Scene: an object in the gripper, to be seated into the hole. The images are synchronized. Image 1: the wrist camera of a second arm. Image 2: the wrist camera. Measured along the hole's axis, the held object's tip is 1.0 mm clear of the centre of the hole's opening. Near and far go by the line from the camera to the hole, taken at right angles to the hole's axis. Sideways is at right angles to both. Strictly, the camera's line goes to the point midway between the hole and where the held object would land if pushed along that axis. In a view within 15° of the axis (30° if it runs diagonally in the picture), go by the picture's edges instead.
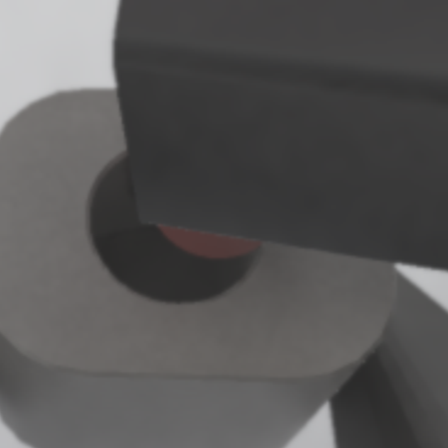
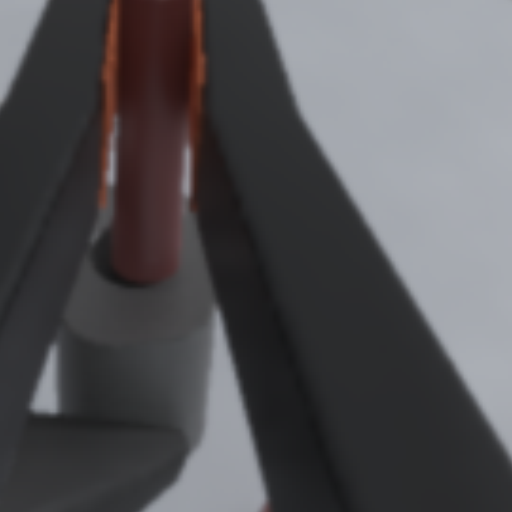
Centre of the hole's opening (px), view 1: [175, 219]
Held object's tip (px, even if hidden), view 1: [217, 197]
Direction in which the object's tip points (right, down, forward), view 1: [0.14, 0.47, 0.87]
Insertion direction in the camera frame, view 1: [0.00, 0.46, 0.89]
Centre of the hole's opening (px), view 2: [133, 252]
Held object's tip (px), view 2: [145, 262]
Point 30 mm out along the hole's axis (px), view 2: [139, 87]
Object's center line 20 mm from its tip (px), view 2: [150, 141]
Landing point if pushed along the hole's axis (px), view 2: [145, 267]
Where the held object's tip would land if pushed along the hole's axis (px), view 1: [215, 203]
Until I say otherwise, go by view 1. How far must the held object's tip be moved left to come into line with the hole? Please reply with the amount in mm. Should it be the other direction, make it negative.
2.3
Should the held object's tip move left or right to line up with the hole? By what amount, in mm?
2.3 mm left
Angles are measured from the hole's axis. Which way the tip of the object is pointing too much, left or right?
It points too much to the right.
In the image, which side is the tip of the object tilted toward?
Right
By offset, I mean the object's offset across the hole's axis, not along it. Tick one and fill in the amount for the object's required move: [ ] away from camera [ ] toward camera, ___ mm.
Toward camera, 2.2 mm
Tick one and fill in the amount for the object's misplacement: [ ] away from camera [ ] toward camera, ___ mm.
Away from camera, 2.2 mm
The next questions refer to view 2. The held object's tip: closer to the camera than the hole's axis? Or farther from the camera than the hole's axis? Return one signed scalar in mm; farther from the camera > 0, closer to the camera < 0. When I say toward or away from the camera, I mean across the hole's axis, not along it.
-2.7
